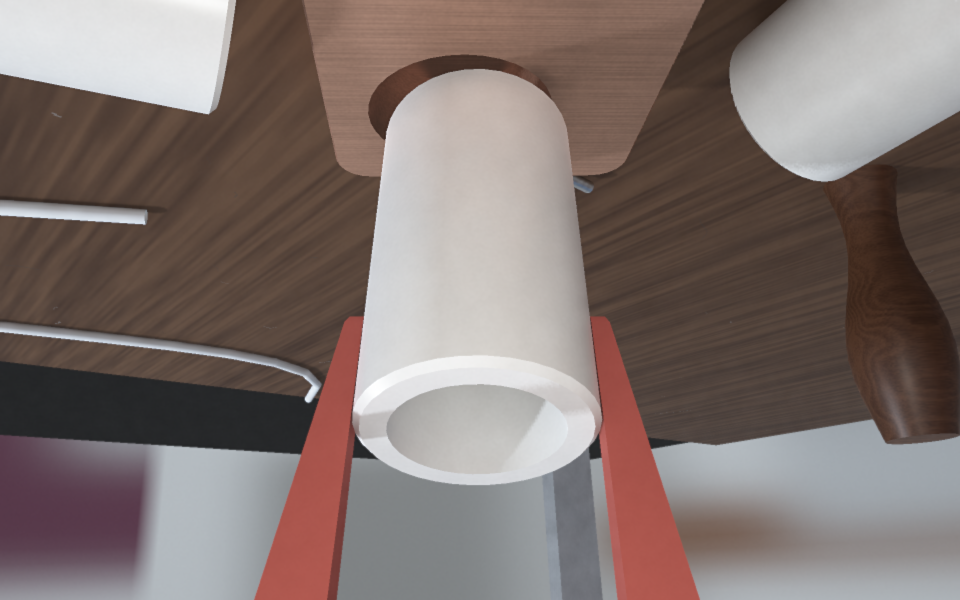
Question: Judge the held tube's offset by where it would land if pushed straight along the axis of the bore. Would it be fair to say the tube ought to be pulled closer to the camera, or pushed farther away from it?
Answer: pulled

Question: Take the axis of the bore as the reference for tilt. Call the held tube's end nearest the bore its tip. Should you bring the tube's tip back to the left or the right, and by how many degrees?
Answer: The left, 2°

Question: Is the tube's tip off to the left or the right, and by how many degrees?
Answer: The right, 2°

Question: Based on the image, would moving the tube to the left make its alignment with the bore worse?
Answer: No

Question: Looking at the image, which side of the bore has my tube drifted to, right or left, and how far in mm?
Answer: Right, 3.2 mm

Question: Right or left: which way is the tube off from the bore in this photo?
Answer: It's off to the right.

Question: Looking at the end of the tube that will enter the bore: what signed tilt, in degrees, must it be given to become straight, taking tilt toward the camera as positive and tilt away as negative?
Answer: 20°
